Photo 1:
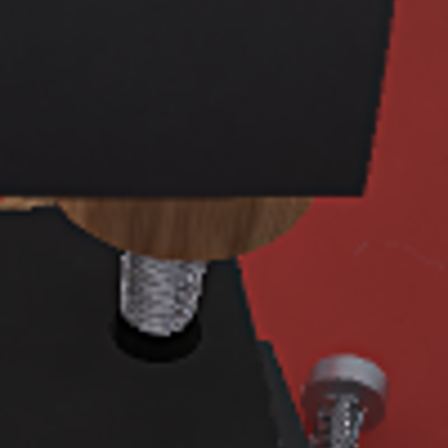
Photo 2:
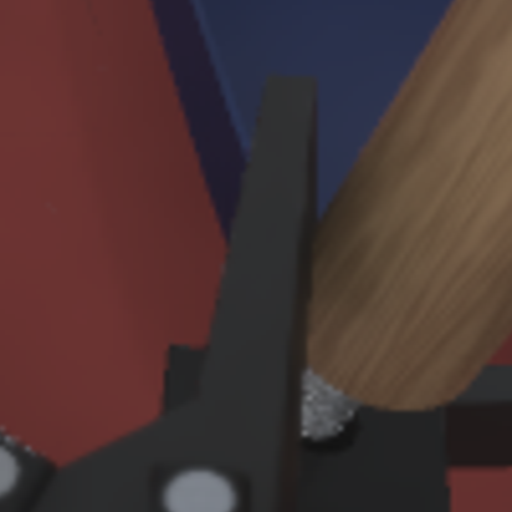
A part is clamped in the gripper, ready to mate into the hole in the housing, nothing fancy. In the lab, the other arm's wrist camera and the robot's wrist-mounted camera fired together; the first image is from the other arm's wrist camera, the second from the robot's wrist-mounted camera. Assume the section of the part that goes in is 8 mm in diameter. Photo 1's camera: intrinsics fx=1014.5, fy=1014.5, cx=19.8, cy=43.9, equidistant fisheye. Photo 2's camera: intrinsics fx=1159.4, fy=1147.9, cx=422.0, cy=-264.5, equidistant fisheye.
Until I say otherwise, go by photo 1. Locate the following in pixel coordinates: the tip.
(157,304)
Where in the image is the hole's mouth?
(156,329)
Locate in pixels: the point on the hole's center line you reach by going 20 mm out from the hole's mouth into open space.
(174,174)
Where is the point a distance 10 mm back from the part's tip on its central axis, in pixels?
(166,244)
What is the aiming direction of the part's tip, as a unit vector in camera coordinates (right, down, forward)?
[0.02, 0.76, 0.65]
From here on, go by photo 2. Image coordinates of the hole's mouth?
(323,423)
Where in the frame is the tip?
(313,414)
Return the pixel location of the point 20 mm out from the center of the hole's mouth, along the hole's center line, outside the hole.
(350,340)
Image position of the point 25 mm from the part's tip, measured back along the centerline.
(388,313)
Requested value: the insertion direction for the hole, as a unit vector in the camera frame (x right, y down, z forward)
[-0.21, 0.89, 0.40]
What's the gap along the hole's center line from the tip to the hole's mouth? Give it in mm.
2 mm
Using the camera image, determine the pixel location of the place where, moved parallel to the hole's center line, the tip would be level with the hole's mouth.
(310,421)
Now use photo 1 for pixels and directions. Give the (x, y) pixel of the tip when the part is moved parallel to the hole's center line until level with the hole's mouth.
(156,318)
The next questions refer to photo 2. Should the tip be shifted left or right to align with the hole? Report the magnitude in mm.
2 mm right
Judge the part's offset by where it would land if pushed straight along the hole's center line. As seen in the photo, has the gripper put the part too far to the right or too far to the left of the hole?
It has put it too far to the left.
